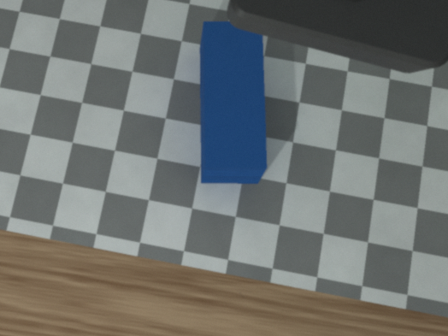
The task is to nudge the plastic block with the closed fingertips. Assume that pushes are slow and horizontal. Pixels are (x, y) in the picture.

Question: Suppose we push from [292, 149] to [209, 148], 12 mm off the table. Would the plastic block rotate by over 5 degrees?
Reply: Yes.
